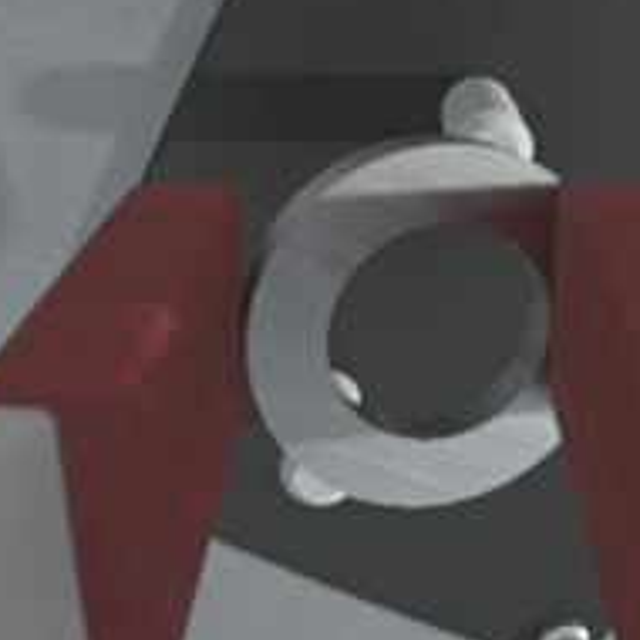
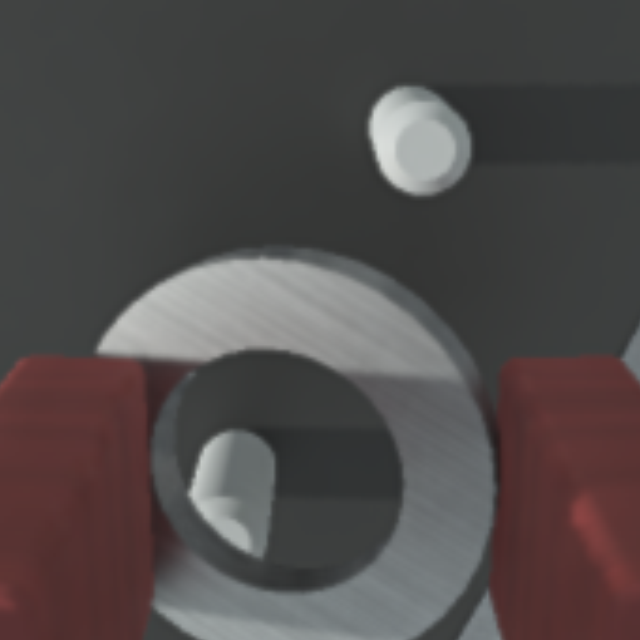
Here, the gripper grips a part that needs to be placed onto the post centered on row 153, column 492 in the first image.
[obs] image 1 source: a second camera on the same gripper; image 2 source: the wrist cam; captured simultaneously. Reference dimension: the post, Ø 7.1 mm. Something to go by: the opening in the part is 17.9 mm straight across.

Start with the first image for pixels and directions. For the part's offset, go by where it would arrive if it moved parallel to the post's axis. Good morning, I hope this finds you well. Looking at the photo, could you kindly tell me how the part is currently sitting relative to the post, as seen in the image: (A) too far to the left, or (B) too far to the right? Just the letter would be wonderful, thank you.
A

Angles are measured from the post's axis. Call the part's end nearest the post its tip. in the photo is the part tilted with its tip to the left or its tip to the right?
left

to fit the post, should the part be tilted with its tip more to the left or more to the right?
right

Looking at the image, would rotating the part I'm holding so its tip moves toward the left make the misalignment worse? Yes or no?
Yes

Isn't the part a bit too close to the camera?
No

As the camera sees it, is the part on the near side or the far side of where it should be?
the far side

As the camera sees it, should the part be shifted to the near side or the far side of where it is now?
the near side
